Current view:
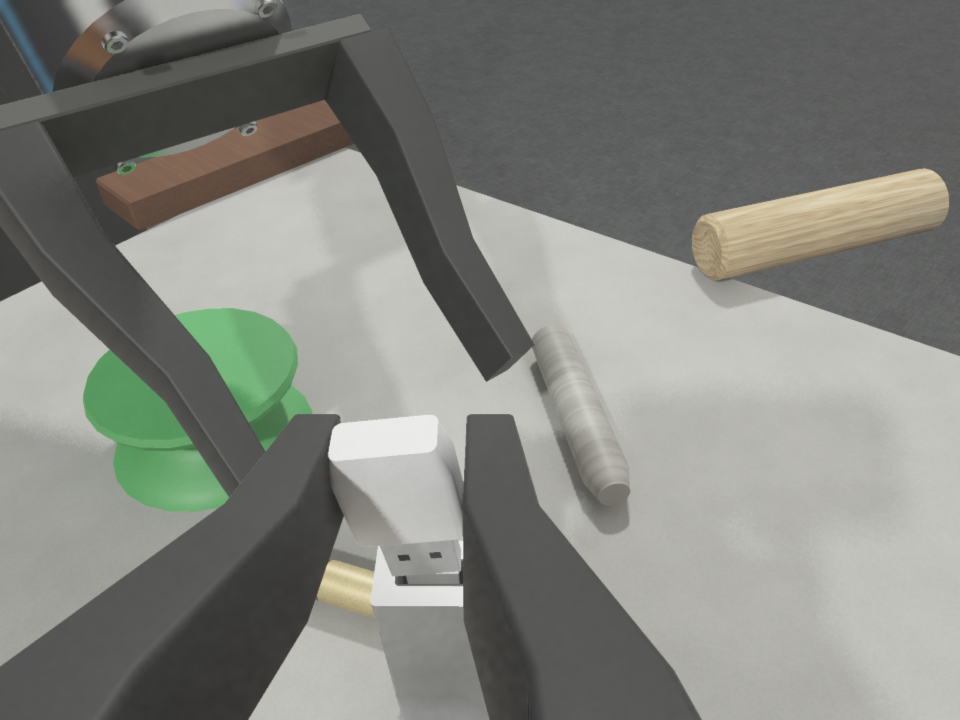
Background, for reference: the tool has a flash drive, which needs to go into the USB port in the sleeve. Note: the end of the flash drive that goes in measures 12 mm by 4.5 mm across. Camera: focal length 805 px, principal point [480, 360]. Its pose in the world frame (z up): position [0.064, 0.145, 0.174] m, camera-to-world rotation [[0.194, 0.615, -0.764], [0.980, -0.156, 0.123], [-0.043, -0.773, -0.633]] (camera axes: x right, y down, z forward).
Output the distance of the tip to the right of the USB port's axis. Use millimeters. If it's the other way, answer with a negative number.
-0.6
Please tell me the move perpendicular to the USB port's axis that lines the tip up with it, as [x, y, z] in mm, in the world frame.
[-3.0, 0.6, 0.2]
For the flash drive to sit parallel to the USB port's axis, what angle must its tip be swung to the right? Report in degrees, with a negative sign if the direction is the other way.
-5
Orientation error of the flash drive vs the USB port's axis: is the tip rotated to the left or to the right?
Right
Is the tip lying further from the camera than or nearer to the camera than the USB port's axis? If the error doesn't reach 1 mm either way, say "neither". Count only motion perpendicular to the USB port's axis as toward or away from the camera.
Nearer
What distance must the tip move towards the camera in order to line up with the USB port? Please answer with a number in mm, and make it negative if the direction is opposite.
-3.0
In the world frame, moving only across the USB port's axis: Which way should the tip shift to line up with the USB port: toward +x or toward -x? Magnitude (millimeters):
3.0 mm -x
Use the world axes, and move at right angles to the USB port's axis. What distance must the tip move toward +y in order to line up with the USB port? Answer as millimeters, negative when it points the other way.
0.6
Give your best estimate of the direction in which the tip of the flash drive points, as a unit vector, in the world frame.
[-0.06, 0.11, -0.99]
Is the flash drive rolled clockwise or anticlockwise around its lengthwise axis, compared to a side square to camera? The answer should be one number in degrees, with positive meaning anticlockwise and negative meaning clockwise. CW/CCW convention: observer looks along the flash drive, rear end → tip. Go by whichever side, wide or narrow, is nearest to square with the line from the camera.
-19
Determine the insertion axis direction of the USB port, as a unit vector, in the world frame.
[-0.08, 0.02, -1.00]
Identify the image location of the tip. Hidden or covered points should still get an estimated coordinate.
[426, 563]
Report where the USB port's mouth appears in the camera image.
[431, 572]
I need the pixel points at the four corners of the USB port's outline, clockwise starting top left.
[399, 560], [465, 560], [464, 584], [396, 584]
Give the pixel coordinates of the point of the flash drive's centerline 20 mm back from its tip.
[402, 493]
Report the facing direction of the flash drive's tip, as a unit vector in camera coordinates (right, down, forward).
[0.14, 0.71, 0.69]
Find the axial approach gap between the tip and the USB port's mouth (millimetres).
8.0
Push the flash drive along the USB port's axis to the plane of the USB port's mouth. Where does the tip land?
[430, 587]
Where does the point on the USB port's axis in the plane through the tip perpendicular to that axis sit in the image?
[427, 547]
